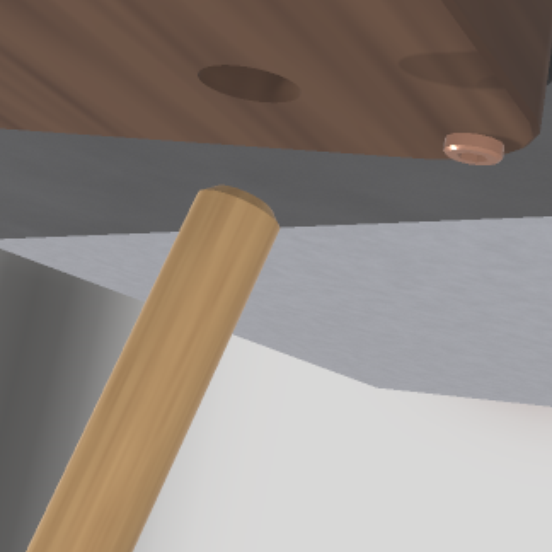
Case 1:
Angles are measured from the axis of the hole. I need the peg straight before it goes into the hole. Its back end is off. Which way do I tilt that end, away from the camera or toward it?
Away from the camera.

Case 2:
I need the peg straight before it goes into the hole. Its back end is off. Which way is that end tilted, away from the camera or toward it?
Toward the camera.

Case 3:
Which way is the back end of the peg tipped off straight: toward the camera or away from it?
The back end is tipped toward the camera.

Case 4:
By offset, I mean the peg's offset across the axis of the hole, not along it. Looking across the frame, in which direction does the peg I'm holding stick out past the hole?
To the right.

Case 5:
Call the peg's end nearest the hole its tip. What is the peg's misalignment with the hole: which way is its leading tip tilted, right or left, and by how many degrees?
Right, 12 degrees

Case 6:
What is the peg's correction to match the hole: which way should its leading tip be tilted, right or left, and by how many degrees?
Left, 12 degrees

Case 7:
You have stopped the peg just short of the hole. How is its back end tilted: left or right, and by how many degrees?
Left, 12°

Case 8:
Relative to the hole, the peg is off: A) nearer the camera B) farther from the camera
A

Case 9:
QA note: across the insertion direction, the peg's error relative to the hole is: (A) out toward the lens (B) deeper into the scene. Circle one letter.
A
